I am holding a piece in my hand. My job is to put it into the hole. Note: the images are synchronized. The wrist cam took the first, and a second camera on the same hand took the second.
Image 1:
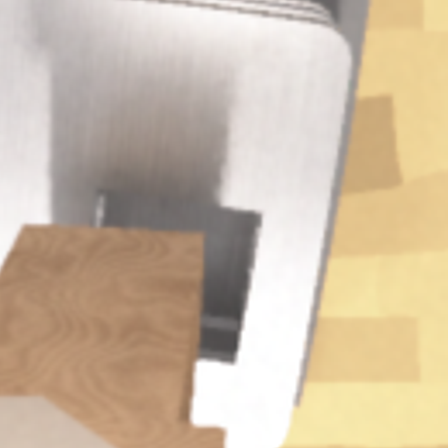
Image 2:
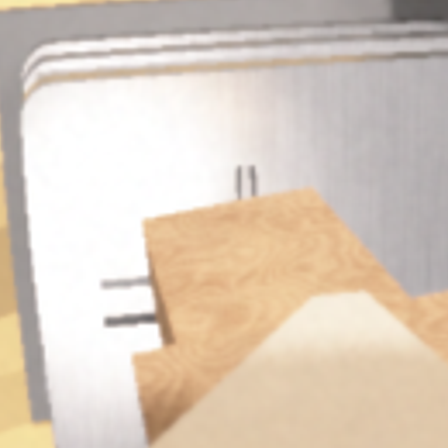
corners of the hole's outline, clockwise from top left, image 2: (90, 178), (255, 164), (259, 314), (102, 329)
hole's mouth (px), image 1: (168, 279)
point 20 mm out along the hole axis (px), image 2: (189, 289)
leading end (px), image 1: (112, 310)
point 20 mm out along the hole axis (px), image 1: (161, 316)
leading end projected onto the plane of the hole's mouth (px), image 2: (221, 244)
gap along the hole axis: 20 mm
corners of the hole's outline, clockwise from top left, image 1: (95, 188), (263, 212), (237, 367), (77, 342)
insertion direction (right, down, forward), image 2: [-0.21, -0.33, 0.92]
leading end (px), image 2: (237, 284)
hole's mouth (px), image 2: (177, 248)
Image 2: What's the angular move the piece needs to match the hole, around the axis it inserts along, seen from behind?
5 degrees clockwise
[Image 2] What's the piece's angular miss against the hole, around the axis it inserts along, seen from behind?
5 degrees counterclockwise
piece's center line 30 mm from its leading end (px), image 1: (88, 391)
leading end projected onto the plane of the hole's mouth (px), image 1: (123, 273)
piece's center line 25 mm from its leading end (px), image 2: (262, 334)
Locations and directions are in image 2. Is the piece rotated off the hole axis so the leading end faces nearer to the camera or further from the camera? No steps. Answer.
further
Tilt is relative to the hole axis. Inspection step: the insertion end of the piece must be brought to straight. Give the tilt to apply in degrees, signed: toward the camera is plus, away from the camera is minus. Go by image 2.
4°
